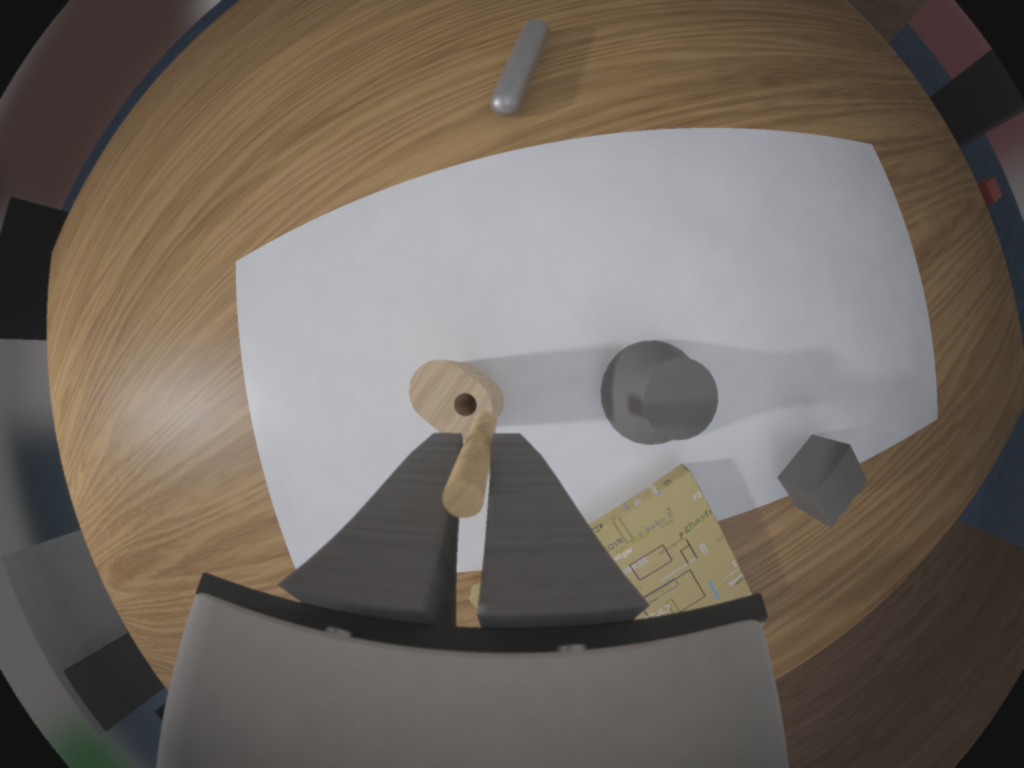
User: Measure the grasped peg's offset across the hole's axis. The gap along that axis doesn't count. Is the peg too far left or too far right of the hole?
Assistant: right

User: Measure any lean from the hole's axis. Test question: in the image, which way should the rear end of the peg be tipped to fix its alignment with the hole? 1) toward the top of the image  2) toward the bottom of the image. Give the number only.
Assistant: 1

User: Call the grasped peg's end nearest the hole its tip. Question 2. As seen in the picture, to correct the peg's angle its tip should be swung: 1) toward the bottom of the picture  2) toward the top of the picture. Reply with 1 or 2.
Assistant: 1

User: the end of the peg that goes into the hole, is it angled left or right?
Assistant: left

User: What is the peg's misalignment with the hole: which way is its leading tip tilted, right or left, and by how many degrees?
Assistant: Left, 6 degrees

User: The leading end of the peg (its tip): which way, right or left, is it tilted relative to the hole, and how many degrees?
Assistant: Left, 6°

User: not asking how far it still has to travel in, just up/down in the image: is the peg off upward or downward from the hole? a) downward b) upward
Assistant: a
